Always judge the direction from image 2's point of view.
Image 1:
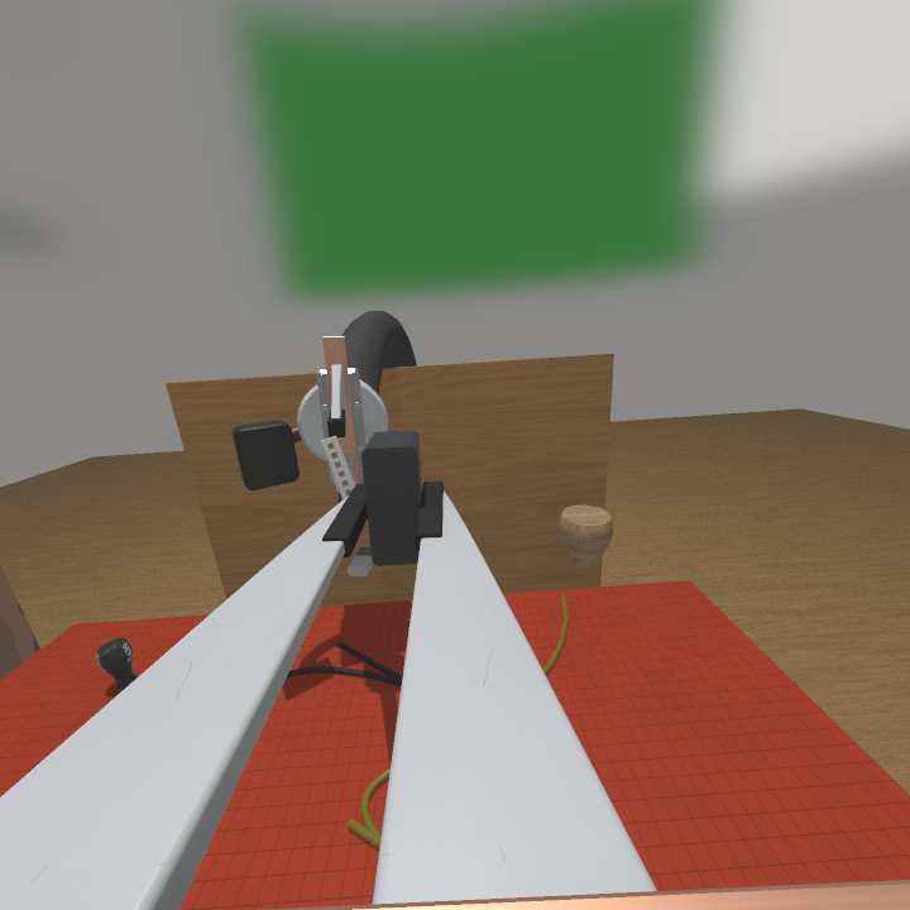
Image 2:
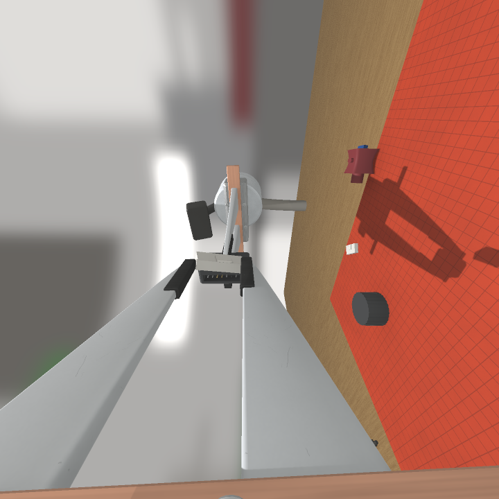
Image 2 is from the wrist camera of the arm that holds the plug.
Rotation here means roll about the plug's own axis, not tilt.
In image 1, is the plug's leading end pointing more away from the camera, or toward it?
toward

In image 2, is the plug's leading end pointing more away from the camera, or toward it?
away

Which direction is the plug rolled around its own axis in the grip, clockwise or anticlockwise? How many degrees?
15 degrees clockwise

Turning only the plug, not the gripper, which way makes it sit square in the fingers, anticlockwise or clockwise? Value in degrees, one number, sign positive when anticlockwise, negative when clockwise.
+15
